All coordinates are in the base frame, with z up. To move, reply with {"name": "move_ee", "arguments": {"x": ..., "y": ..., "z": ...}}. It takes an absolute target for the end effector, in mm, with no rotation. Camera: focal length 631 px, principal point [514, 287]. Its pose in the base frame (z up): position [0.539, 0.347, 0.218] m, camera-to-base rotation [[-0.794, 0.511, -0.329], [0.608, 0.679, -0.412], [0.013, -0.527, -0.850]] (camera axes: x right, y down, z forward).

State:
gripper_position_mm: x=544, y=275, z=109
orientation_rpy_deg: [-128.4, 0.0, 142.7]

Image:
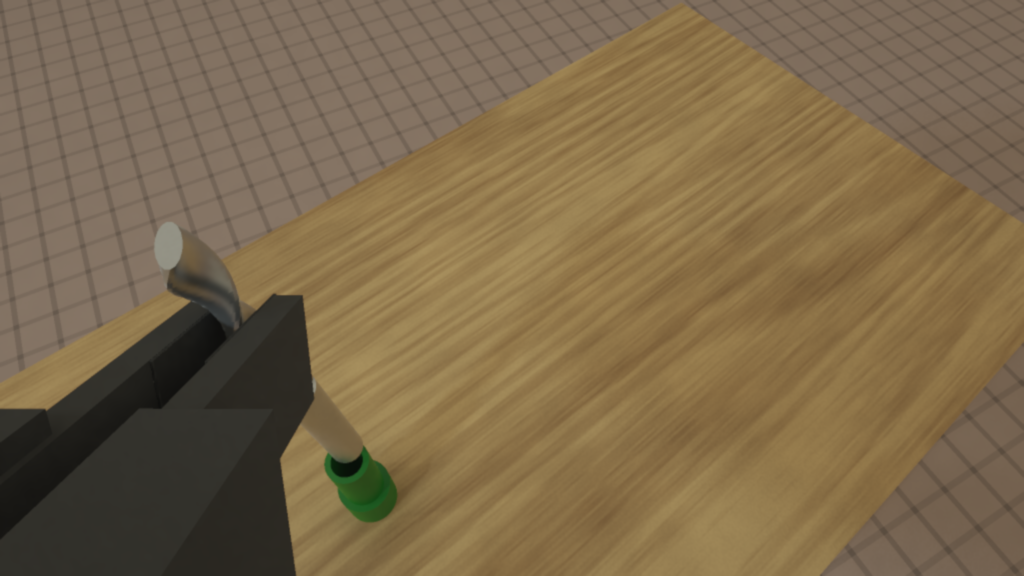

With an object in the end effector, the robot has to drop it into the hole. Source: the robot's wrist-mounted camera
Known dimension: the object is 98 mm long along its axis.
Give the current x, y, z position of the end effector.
x=544, y=275, z=109
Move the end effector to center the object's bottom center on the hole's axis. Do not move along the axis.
{"name": "move_ee", "arguments": {"x": 546, "y": 276, "z": 109}}
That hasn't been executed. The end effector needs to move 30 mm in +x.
{"name": "move_ee", "arguments": {"x": 574, "y": 275, "z": 109}}
